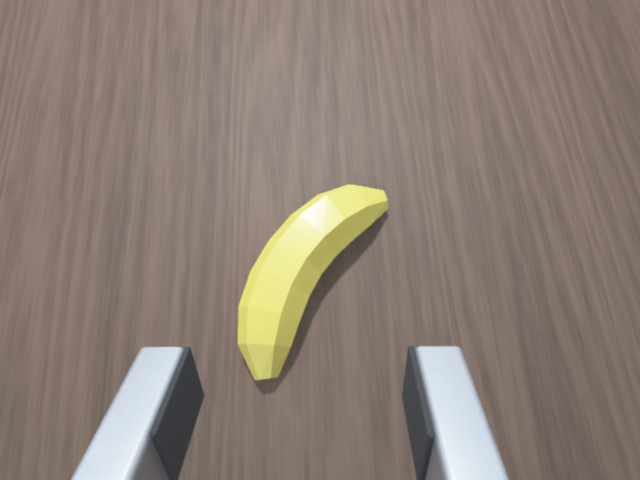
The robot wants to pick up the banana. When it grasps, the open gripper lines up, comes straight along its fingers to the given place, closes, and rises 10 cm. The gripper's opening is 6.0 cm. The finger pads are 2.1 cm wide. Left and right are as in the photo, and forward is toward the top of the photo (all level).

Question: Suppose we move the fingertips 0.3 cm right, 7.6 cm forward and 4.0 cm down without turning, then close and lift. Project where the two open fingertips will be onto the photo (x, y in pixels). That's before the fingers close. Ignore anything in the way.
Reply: (251, 192) and (385, 190)

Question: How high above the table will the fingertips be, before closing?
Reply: 3.7 cm

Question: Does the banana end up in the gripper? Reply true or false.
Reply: false

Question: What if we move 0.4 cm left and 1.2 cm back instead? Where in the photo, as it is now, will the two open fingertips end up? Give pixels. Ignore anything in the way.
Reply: (179, 417) and (392, 418)

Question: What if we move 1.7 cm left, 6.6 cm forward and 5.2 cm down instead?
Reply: (212, 223) and (339, 221)
